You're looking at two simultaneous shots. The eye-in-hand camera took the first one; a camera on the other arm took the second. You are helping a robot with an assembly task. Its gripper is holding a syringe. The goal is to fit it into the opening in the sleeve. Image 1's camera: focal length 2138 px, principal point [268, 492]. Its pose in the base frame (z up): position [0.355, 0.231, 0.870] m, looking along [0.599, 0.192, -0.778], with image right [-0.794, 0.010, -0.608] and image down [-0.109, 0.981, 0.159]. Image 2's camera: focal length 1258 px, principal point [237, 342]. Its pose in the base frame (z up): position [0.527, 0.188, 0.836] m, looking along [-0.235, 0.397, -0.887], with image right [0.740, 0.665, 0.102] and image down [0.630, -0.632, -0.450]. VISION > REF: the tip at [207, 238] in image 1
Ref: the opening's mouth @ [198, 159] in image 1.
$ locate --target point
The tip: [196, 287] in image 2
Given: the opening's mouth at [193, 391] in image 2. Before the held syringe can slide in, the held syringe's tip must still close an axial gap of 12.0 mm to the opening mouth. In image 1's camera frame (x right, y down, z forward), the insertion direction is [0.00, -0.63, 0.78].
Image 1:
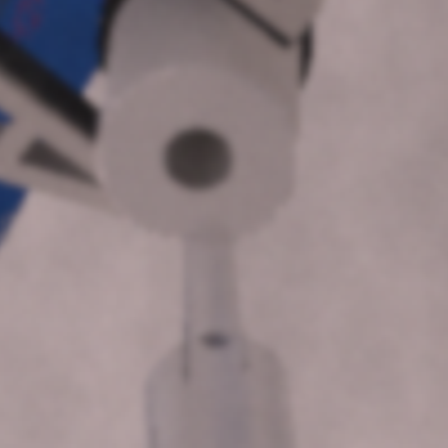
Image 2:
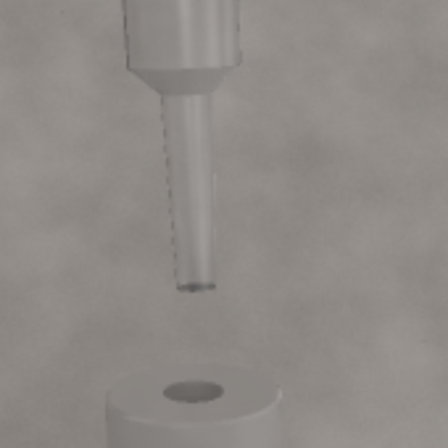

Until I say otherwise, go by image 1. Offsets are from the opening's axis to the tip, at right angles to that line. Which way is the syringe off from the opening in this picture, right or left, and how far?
Right, 1.3 mm
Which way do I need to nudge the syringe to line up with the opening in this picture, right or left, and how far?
Left, 1.3 mm
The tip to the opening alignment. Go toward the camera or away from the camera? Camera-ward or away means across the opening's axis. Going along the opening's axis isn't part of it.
toward
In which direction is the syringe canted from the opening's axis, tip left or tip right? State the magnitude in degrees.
left, 4°
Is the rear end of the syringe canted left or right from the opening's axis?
right
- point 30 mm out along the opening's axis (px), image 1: [188, 331]
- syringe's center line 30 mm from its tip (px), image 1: [220, 429]
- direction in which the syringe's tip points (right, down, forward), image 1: [-0.06, -0.63, 0.77]
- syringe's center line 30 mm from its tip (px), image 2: [181, 17]
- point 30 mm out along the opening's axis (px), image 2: [188, 133]
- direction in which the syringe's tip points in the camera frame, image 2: [0.05, 0.96, 0.27]
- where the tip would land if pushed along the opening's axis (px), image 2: [198, 385]
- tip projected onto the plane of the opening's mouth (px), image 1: [210, 174]
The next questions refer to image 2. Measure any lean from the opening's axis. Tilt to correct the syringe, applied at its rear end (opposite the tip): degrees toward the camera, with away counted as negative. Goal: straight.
3°
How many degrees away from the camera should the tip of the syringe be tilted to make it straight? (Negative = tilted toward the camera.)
3°
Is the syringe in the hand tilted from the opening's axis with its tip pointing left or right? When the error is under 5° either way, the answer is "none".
none
